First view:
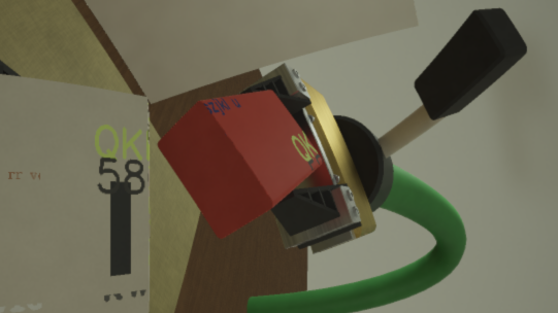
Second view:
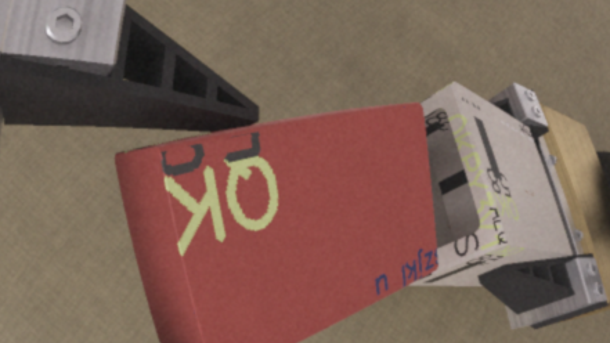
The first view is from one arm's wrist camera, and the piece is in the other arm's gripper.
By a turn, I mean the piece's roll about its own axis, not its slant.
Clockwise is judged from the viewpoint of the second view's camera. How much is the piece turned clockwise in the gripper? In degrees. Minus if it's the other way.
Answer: 7

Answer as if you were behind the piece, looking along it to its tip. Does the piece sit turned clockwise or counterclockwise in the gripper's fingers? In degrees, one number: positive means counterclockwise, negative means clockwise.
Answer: -7

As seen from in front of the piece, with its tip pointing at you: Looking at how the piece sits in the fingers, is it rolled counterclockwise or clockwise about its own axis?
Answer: counterclockwise

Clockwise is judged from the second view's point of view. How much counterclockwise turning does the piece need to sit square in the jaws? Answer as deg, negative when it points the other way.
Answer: 7

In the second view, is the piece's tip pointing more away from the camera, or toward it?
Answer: away
